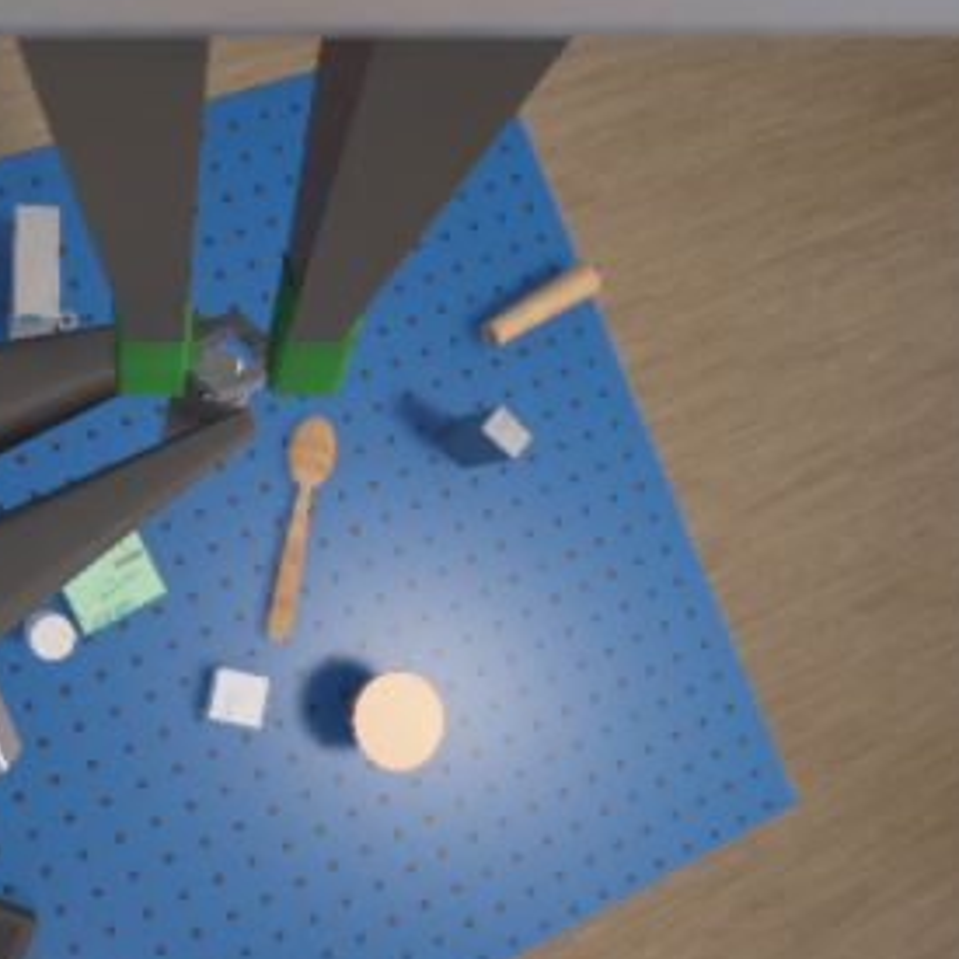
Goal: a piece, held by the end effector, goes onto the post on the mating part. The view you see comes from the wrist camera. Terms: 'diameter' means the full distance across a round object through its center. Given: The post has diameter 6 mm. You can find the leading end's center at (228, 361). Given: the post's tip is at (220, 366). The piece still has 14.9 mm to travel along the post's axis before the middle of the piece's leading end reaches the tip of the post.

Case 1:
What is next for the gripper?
Tilt the piece's tail end 6° to the right and 6° toward the bottom of the picture, pivoting on its leading end. Move the piece 0.0019 m toward the top of the picture. Then push it straight on.
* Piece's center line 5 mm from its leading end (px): (227, 351)
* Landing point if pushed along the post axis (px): (218, 378)
